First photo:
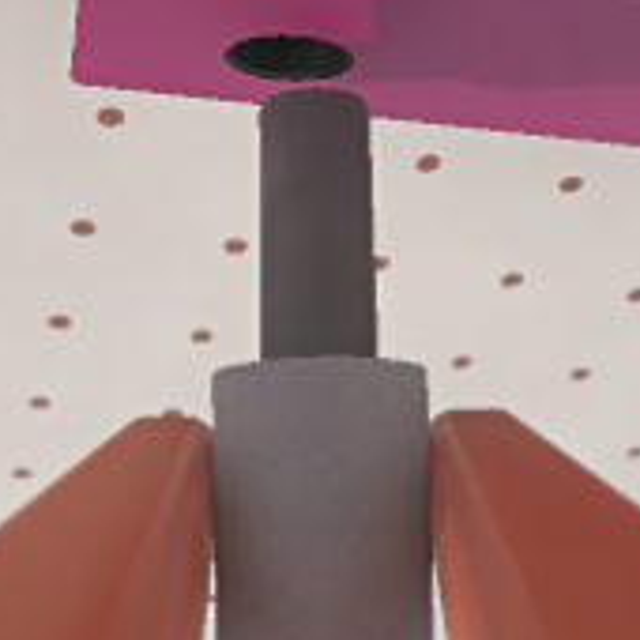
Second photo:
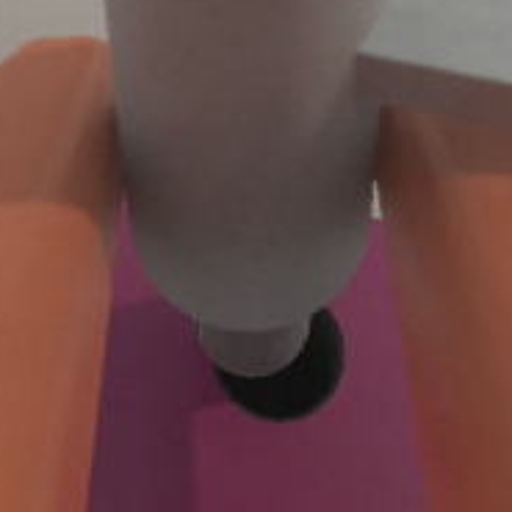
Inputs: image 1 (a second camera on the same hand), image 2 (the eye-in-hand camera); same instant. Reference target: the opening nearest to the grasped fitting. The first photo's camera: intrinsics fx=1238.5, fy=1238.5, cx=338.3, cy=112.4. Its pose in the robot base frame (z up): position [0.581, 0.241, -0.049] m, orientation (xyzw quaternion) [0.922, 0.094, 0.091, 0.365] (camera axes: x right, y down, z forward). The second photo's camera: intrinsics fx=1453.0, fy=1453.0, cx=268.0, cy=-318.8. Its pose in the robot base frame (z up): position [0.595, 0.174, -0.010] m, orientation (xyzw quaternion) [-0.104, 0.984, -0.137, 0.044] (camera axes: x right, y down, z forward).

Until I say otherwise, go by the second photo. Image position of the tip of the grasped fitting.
(252, 317)

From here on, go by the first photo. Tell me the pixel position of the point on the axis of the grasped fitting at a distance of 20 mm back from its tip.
(320, 420)

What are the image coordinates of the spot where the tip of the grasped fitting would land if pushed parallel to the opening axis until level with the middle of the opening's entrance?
(315, 65)

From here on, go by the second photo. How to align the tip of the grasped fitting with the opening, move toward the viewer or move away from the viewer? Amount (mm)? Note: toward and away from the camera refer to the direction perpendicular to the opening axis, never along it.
0.7 mm toward

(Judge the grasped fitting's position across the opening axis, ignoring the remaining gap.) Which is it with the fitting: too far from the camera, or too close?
Too far from the camera, 0.7 mm.

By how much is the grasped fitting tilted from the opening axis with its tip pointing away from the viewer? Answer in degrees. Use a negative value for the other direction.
+2

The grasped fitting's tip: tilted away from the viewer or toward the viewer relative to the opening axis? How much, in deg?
2° away

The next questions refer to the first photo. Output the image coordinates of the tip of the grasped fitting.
(314, 106)

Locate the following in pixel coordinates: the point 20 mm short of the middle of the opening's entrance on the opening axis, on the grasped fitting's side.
(276, 370)

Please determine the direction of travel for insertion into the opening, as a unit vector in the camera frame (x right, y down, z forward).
[0.03, -0.95, 0.32]

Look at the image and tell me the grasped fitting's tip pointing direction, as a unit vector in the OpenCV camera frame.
[-0.03, -0.94, 0.34]

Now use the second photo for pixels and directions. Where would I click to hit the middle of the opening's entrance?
(278, 350)

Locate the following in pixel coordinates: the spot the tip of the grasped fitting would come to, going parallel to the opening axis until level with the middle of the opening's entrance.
(250, 334)

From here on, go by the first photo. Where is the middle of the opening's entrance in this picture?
(289, 59)

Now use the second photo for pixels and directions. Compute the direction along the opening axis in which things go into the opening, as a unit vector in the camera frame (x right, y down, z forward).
[-0.05, 0.69, 0.72]

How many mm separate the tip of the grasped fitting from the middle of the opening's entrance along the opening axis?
2.8 mm

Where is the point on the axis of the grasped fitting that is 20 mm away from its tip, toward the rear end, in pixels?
(249, 183)

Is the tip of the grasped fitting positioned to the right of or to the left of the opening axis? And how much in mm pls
1.9 mm left

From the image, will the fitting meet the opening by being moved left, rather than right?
No

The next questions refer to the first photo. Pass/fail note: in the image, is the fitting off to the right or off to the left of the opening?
Off to the right

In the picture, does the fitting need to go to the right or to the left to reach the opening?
It needs to go to the left.

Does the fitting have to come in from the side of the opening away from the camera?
Yes
